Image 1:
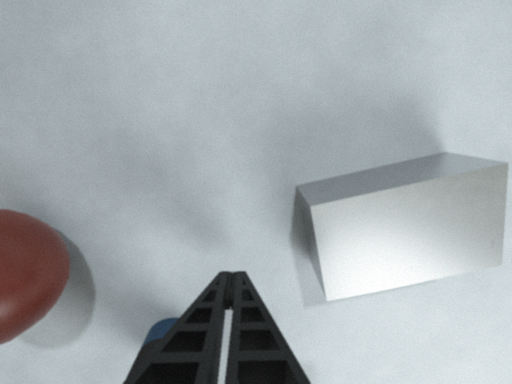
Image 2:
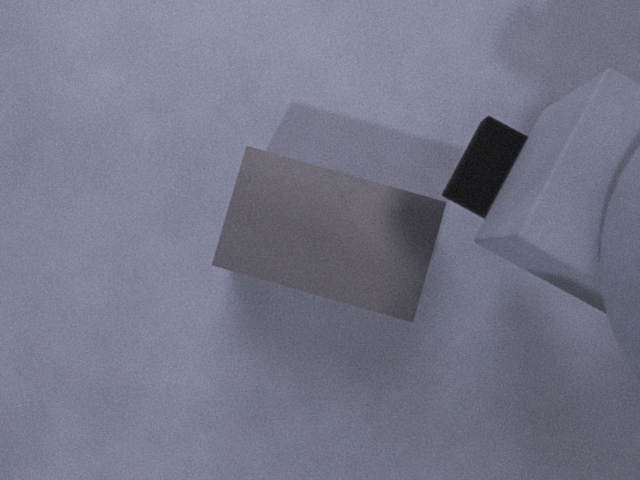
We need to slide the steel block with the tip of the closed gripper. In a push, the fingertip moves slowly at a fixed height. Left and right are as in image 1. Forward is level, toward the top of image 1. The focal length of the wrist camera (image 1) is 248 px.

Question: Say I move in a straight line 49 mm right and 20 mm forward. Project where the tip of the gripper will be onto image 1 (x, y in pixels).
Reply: (327, 241)

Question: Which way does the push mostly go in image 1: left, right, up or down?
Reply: right

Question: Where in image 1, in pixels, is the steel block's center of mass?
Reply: (389, 221)

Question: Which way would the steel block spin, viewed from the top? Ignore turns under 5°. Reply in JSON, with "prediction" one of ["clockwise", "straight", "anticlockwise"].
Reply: {"prediction": "straight"}
